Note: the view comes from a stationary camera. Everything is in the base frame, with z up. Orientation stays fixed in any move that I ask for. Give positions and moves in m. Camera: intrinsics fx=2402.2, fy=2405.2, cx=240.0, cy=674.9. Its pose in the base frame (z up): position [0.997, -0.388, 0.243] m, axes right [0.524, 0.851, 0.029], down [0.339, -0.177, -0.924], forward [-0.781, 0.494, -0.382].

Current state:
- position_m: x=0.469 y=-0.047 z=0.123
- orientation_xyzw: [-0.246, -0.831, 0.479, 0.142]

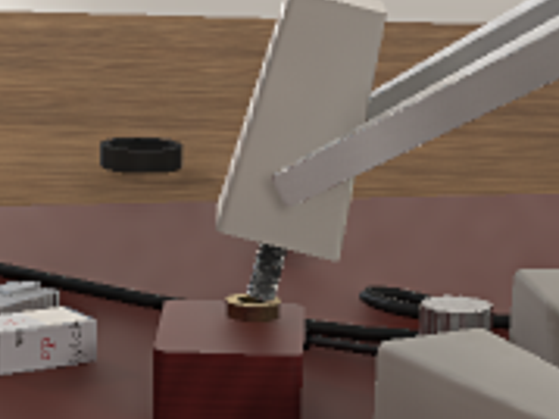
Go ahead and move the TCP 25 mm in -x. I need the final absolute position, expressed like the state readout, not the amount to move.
x=0.444 y=-0.047 z=0.123
